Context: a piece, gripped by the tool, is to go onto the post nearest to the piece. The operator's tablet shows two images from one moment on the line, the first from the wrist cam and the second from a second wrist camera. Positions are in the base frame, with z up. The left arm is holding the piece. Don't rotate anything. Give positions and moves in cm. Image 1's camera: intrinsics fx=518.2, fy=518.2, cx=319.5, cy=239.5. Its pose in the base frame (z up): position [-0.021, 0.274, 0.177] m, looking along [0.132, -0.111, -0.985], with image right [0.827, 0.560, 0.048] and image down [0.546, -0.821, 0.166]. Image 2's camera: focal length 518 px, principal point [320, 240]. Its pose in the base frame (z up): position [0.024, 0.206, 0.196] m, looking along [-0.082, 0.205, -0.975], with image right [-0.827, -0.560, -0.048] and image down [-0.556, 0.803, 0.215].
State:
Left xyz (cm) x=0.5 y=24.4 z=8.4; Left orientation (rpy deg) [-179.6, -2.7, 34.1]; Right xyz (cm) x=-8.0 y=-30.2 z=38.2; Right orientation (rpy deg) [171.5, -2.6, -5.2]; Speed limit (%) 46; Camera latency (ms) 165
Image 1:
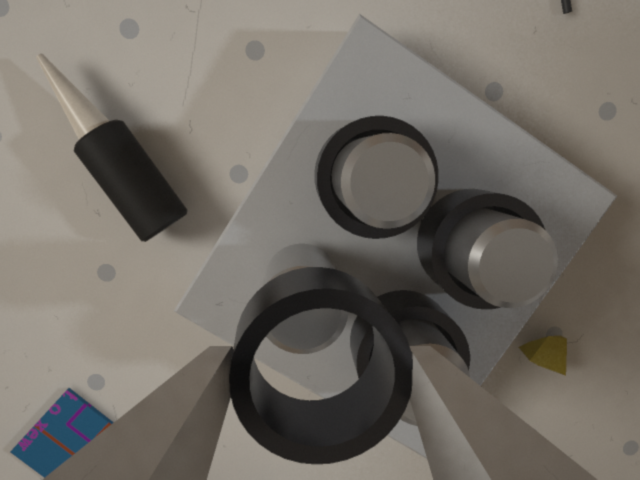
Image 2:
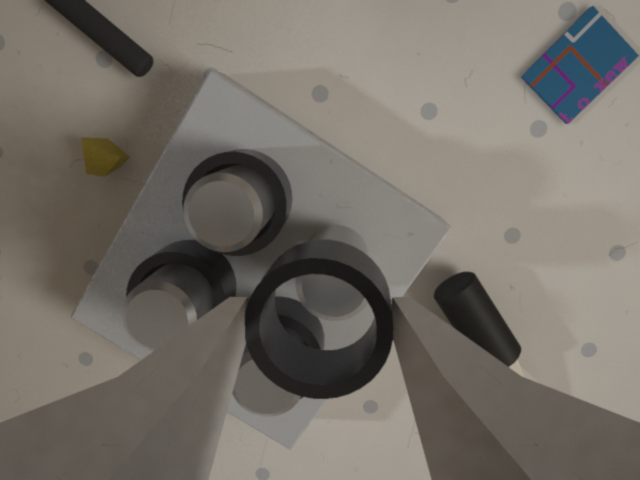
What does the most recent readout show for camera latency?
165 ms
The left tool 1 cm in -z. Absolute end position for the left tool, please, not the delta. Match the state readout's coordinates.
x=0.5 y=24.4 z=7.4
